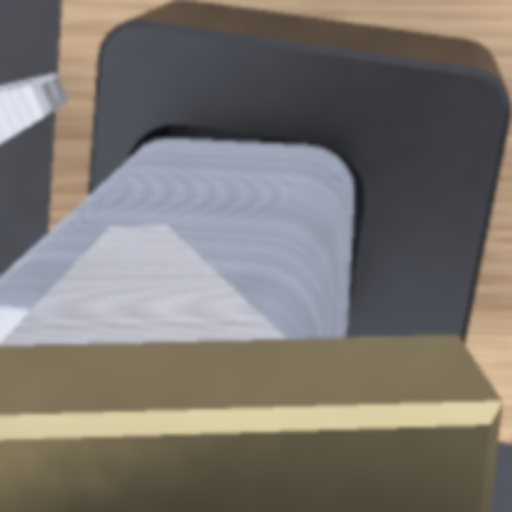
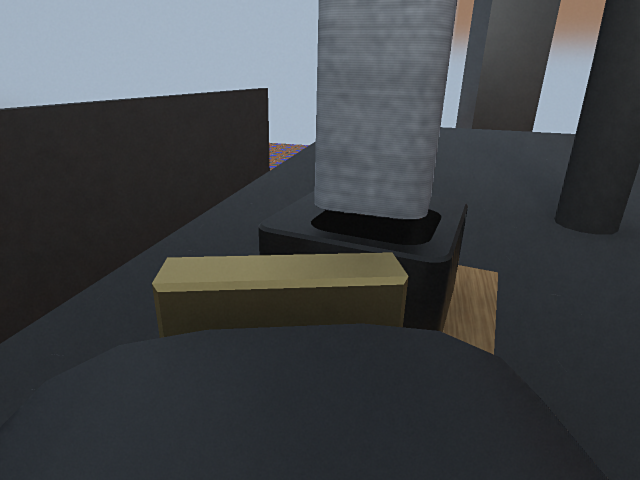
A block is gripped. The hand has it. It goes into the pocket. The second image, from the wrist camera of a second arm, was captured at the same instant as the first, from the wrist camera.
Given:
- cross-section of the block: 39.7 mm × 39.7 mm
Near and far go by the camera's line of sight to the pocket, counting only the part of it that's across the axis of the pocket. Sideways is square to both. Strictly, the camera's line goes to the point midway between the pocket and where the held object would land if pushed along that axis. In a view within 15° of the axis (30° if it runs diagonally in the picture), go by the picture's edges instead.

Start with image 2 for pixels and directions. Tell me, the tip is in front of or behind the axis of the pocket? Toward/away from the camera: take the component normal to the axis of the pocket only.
behind
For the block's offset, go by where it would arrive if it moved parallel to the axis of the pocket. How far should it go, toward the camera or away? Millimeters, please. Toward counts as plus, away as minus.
+1.6 mm
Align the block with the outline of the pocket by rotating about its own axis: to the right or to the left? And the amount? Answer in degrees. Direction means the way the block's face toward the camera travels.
left, 6 deg
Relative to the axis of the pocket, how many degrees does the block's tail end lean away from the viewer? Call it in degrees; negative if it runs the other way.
0
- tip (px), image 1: (237, 253)
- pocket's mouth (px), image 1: (236, 251)
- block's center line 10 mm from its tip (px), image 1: (228, 270)
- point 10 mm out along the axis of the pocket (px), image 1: (227, 268)
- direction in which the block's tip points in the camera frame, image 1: [0.14, -0.34, 0.93]
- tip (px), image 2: (375, 199)
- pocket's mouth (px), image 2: (378, 218)
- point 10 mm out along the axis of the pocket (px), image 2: (380, 192)
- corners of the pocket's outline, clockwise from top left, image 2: (301, 227), (344, 196), (445, 210), (426, 249)
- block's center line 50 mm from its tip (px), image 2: (386, 53)
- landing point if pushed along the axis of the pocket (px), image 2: (373, 216)
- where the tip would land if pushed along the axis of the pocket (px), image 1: (243, 241)
